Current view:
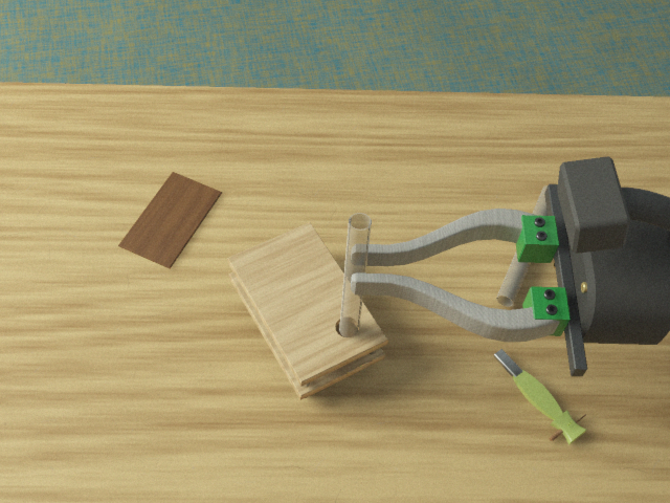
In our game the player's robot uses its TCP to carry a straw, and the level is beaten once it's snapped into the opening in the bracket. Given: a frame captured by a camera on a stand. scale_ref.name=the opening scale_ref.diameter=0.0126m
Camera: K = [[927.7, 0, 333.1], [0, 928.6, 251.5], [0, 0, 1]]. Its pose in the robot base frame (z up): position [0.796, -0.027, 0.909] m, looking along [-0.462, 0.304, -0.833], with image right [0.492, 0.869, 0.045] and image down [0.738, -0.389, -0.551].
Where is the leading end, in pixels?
(349, 329)
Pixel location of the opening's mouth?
(347, 327)
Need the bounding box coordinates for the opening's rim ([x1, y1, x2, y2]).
[335, 316, 358, 337]
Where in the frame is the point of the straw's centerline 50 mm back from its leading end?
(355, 272)
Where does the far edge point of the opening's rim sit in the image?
(348, 316)
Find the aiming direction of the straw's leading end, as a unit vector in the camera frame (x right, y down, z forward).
[-0.04, 0.62, 0.78]
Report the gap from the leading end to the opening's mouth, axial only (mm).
0.6 mm
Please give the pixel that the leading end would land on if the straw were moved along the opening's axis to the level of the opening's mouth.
(349, 330)
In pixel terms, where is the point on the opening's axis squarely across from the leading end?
(347, 326)
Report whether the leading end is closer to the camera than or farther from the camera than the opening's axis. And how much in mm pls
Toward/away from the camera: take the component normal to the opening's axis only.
Closer, 1.8 mm
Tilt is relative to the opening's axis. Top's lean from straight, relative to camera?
4.7° away from the camera.
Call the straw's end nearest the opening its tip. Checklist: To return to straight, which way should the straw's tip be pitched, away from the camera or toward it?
The tip should be pitched 4.7° away from the camera.
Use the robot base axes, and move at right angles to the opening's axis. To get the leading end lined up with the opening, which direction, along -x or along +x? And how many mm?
-x, 2.2 mm
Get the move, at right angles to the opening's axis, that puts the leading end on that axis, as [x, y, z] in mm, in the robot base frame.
[-2.2, 0.0, 0.0]
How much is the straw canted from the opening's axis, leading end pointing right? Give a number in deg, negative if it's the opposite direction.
0.7
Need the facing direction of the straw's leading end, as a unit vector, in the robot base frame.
[0.07, -0.04, -1.00]
